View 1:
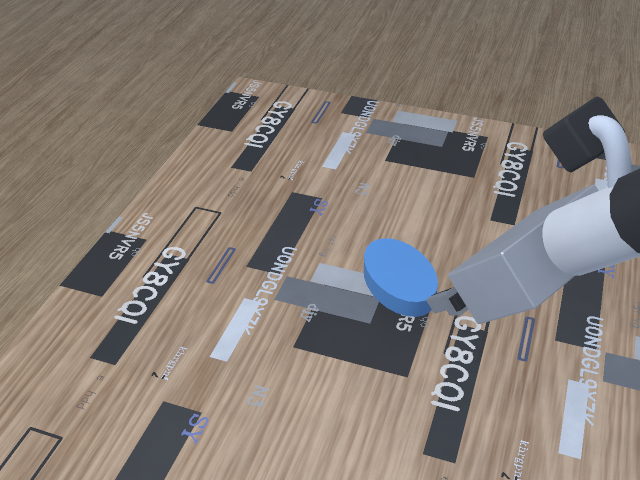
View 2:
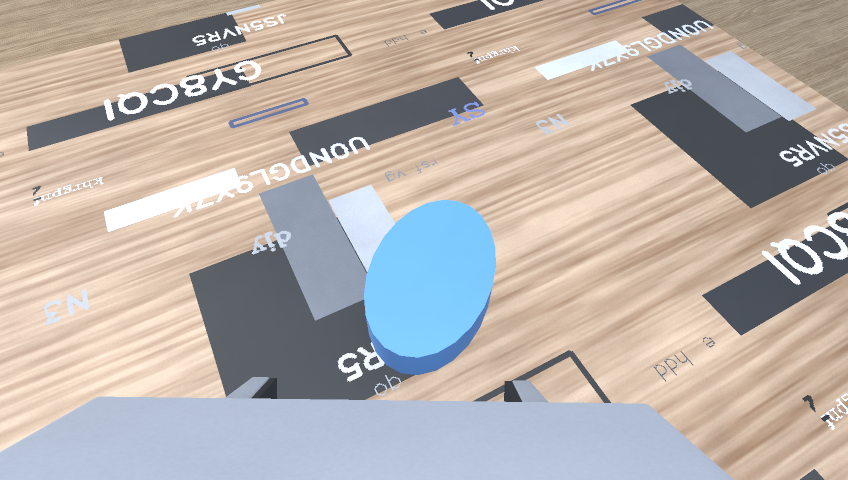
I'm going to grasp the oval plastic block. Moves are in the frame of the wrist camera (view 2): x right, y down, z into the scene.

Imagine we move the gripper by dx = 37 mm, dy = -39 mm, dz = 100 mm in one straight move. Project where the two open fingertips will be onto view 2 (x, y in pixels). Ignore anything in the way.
(410, 258) and (548, 260)

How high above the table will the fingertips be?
11 mm

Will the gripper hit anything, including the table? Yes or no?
Yes
